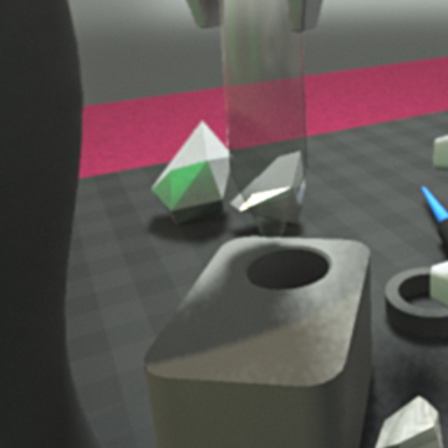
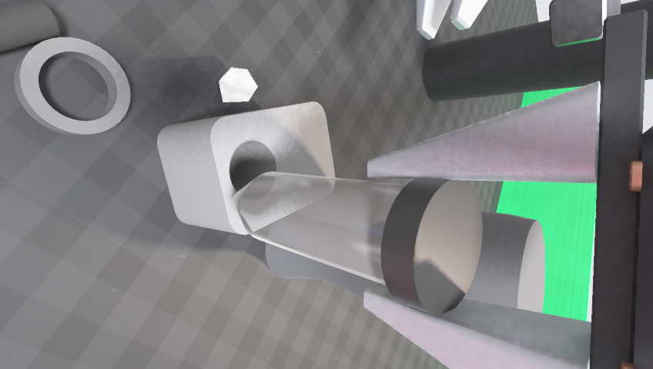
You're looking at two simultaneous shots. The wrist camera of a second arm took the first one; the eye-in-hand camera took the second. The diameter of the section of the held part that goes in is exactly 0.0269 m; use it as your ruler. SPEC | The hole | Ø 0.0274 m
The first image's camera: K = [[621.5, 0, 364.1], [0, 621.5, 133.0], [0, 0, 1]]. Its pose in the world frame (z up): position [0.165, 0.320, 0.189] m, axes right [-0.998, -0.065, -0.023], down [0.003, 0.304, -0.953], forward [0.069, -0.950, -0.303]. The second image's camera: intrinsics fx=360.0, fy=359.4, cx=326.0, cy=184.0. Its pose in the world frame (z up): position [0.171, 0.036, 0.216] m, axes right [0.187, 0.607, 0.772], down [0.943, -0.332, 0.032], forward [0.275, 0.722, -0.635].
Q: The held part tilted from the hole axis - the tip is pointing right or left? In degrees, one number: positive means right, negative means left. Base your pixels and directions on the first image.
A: -1

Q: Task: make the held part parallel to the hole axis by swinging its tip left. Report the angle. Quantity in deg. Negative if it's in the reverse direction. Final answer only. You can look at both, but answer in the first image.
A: -1

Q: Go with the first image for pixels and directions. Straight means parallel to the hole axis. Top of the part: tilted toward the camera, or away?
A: Away

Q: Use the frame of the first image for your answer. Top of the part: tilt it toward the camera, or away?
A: Toward

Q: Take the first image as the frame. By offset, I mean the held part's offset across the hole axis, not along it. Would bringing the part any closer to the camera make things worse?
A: No

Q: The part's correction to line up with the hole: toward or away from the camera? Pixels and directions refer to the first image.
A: Toward
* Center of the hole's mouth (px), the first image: x=288, y=266
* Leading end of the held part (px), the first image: x=272, y=235
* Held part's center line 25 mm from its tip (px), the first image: x=268, y=166
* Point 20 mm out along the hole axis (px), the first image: x=284, y=211
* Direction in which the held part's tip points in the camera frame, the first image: [0.02, 0.98, 0.17]
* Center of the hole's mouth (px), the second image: x=255, y=170
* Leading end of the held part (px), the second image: x=239, y=199
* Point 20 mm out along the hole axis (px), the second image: x=286, y=170
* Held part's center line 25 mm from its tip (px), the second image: x=273, y=206
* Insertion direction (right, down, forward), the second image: [-0.77, -0.03, 0.63]
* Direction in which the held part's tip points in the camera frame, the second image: [-0.68, -0.08, 0.72]
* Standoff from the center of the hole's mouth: 3.5 mm
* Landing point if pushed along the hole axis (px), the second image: x=234, y=198
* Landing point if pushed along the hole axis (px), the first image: x=273, y=244
